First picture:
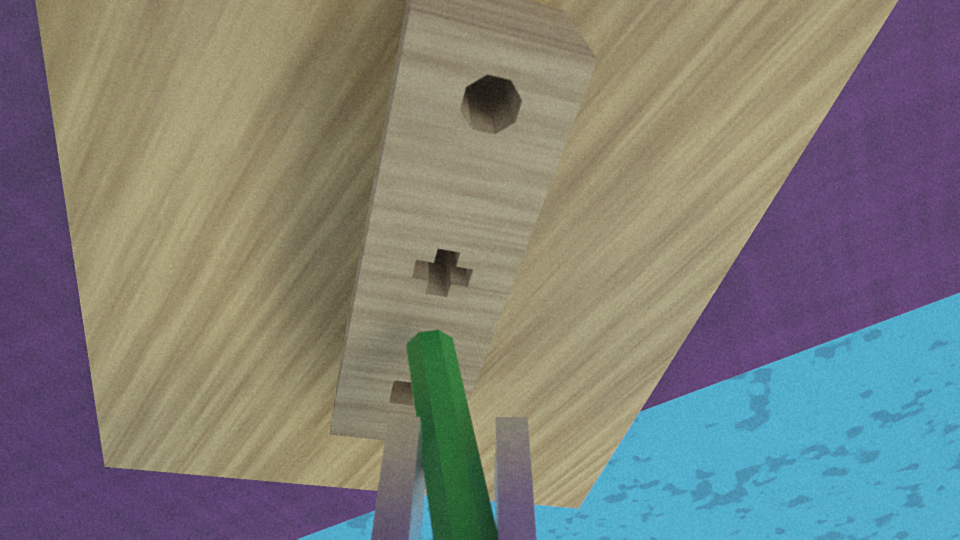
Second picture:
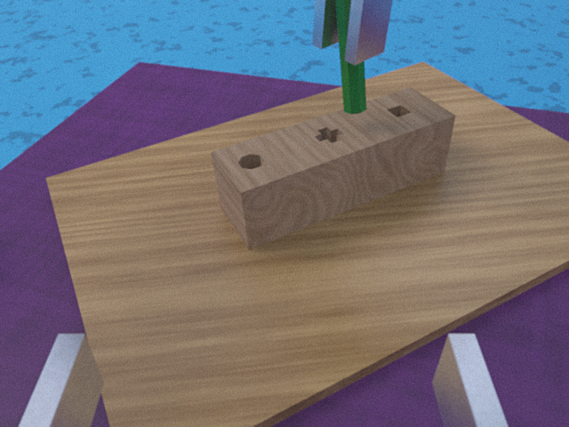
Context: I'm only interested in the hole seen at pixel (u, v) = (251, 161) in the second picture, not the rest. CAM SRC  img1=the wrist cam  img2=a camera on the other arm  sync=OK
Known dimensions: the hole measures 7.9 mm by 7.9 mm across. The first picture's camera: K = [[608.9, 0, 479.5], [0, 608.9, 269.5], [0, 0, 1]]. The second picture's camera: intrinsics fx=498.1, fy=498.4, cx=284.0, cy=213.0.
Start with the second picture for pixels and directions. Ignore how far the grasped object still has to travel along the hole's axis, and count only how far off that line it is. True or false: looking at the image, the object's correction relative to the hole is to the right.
False
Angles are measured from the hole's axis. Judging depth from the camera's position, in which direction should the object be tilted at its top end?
Toward the camera's position
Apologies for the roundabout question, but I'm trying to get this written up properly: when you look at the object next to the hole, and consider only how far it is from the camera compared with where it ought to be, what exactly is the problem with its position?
It's too far from the camera
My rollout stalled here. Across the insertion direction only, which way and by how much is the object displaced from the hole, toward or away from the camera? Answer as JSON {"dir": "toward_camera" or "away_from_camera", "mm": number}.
{"dir": "away_from_camera", "mm": 19}
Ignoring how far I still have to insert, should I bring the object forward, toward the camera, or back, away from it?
I should bring it forward.
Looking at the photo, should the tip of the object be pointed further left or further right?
It should be pointed further left.
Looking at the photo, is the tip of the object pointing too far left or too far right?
It's pointing too far right.
